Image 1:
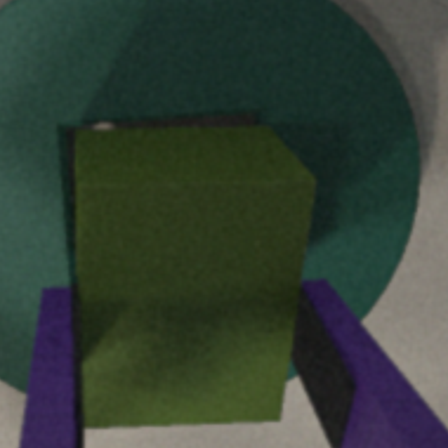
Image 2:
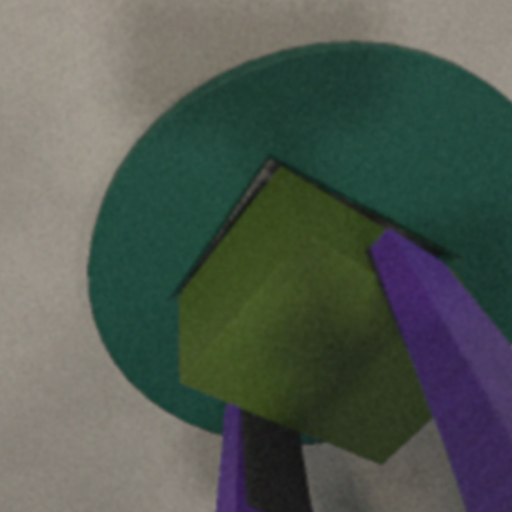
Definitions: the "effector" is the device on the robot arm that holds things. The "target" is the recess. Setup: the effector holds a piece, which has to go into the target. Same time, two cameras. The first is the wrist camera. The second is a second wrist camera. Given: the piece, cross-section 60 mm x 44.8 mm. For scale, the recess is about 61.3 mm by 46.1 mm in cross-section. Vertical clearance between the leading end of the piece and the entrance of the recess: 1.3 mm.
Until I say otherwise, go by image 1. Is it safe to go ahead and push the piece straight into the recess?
Not yet. Twist the piece 3 degrees counterclockwise, as seen from its rear end. Then push it straight in.

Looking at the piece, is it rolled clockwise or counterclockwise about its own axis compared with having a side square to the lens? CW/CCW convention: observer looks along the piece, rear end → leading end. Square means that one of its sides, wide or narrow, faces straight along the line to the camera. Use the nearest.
Clockwise
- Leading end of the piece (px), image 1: (166, 240)
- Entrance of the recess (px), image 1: (166, 237)
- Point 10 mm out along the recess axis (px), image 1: (172, 259)
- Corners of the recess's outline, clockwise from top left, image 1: (65, 129), (262, 116), (252, 329), (82, 342)
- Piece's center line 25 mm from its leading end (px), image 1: (185, 301)
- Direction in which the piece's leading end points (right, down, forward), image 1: [-0.05, -0.37, 0.93]
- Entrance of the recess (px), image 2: (318, 280)
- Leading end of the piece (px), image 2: (319, 283)
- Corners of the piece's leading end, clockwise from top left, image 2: (280, 165), (454, 271), (350, 376), (178, 296)
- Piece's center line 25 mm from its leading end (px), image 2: (343, 351)
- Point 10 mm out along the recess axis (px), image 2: (327, 304)
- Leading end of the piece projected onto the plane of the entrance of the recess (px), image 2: (318, 280)
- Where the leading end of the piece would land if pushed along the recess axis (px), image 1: (166, 237)
